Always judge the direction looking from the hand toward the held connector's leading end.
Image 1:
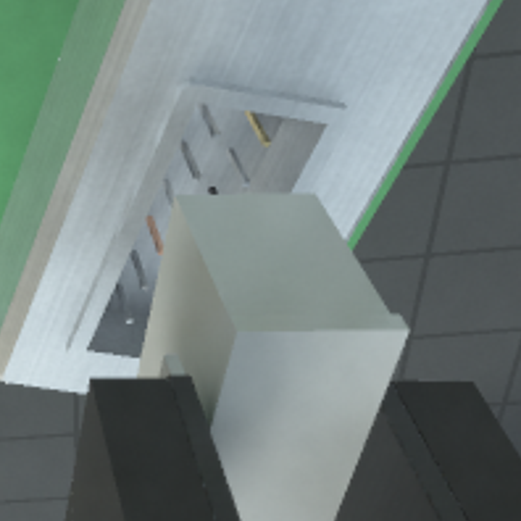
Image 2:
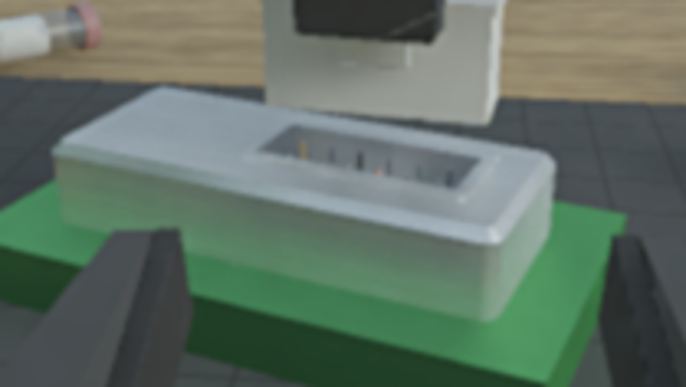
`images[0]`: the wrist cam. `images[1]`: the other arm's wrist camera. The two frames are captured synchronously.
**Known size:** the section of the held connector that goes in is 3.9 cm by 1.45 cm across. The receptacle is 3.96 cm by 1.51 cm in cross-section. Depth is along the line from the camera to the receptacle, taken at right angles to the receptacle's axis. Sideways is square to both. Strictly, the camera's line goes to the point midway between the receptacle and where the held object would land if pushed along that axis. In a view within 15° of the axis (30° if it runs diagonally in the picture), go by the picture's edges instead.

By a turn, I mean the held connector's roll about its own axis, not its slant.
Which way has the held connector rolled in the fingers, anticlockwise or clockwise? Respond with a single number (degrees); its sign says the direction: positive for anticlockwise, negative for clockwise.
0
